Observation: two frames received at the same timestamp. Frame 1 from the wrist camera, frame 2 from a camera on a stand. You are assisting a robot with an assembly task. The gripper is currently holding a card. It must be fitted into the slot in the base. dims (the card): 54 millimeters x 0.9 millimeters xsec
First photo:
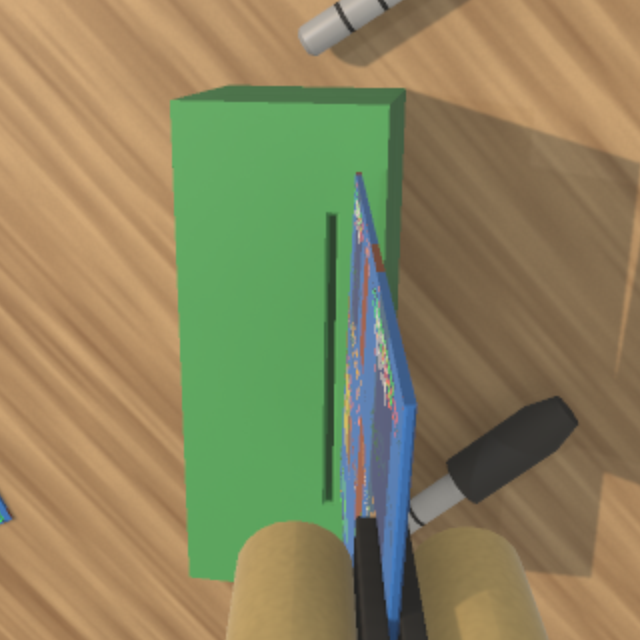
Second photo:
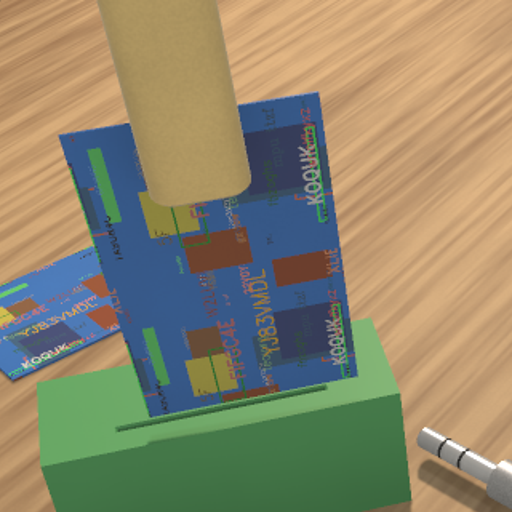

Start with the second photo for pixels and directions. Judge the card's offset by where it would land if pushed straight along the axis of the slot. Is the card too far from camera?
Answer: No
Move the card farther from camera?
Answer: Yes
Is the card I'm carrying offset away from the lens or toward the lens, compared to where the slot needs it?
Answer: It's offset toward the lens.
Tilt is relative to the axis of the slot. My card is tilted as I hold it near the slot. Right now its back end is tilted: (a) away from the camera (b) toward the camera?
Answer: b
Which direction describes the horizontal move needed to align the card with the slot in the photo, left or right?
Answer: Left
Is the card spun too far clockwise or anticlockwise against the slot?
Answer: clockwise
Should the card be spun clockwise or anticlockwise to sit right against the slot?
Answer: anticlockwise
